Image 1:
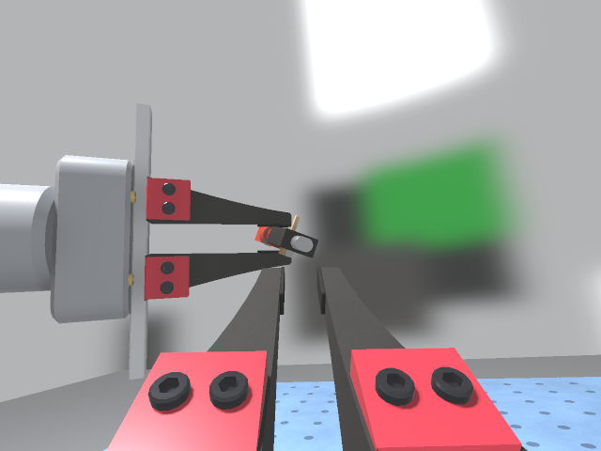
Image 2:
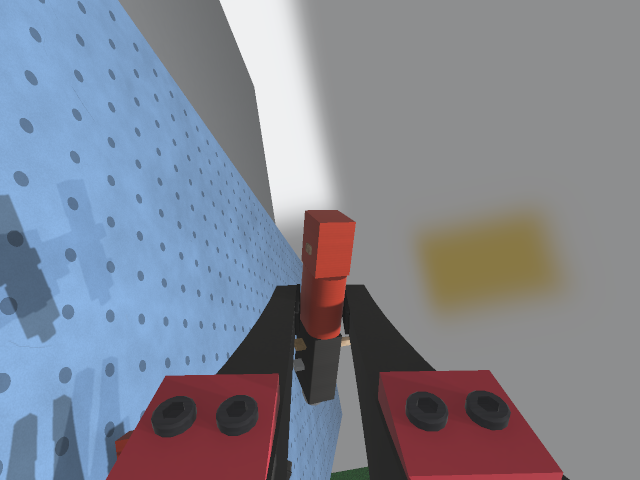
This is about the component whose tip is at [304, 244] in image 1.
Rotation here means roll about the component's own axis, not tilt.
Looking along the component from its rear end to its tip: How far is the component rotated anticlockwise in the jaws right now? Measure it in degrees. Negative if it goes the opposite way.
19

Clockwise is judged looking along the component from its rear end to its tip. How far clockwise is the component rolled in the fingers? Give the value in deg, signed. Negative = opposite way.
-19

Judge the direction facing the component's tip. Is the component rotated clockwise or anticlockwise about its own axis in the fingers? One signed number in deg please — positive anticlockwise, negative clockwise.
-19
